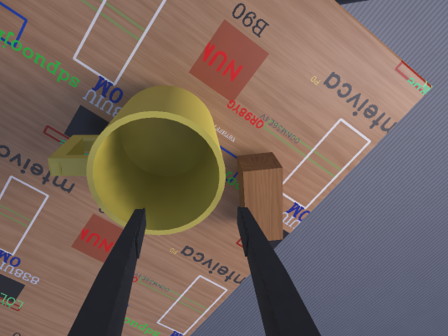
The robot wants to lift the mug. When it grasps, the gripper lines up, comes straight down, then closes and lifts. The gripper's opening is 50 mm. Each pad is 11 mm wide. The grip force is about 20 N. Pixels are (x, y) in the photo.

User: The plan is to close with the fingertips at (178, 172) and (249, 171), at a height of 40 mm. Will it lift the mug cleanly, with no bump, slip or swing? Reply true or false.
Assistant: true
